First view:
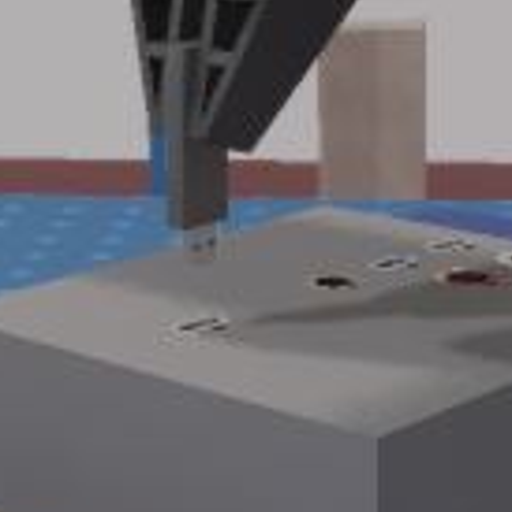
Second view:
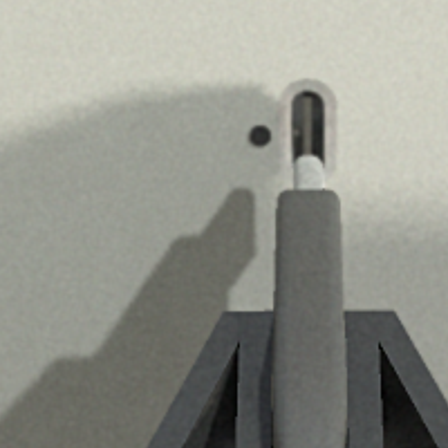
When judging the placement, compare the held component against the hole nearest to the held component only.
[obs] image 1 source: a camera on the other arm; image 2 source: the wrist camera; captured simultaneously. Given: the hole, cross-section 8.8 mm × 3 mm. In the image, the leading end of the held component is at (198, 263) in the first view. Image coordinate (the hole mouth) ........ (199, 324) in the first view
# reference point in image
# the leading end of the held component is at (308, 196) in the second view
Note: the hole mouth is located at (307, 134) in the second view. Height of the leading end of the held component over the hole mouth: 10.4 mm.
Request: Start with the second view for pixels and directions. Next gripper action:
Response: It's lined up and straight, so push it straight in.
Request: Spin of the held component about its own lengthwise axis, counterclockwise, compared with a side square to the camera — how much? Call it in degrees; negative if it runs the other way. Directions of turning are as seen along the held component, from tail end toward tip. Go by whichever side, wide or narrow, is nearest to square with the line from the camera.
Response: 0.0
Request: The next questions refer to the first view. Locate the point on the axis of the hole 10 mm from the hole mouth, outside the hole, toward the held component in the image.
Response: (198, 265)
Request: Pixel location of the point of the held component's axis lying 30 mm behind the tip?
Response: (195, 84)
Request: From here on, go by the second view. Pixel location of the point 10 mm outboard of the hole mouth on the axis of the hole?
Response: (308, 193)
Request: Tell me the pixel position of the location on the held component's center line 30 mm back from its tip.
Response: (309, 432)
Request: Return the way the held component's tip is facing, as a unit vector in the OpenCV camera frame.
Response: [-0.01, -0.67, 0.75]
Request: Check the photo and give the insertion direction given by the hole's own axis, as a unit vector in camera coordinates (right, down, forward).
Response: [-0.01, -0.67, 0.75]
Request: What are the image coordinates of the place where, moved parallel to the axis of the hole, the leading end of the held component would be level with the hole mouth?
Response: (307, 134)
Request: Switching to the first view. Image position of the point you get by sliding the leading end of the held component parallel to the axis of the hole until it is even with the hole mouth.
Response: (199, 324)
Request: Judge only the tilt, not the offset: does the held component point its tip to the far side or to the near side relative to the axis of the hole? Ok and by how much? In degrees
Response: Far side, 0.2°
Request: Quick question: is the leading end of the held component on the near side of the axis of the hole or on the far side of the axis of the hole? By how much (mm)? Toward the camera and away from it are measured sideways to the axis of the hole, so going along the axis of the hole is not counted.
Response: 0.0 mm
